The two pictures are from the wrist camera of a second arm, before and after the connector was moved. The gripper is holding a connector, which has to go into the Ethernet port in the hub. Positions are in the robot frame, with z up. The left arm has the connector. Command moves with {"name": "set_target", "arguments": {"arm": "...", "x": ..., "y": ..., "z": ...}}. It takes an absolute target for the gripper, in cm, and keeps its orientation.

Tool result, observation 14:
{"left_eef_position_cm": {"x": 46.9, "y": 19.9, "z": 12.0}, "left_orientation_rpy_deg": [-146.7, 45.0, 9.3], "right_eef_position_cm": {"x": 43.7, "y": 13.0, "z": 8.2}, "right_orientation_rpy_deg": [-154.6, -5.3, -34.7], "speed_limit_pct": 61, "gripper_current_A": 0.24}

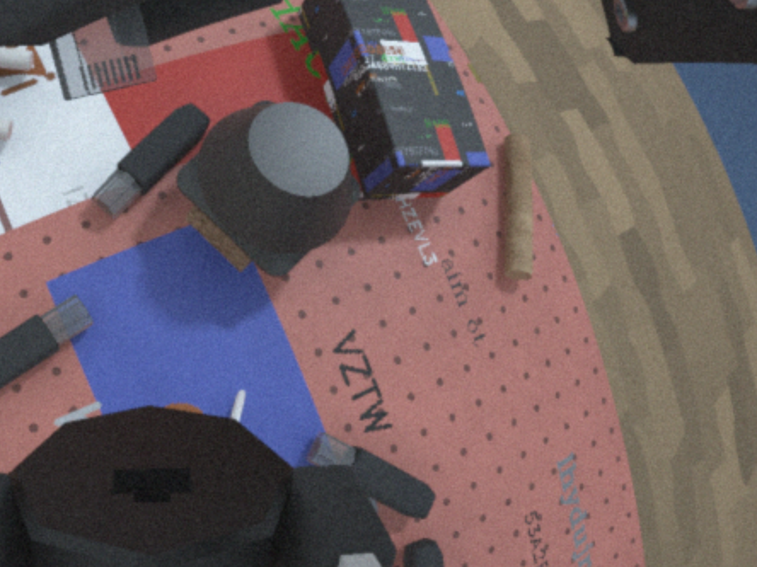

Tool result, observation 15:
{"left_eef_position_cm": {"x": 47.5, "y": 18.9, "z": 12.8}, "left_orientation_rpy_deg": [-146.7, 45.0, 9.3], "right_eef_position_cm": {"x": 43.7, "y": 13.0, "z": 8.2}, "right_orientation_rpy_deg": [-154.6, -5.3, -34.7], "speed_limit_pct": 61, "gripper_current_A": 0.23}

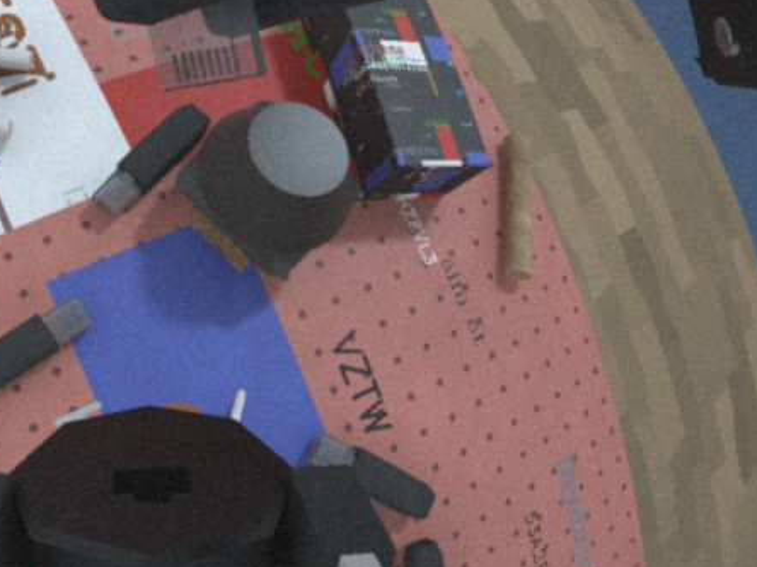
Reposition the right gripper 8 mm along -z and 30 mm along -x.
{"name": "set_target", "arguments": {"arm": "right", "x": 40.7, "y": 13.0, "z": 7.4}}
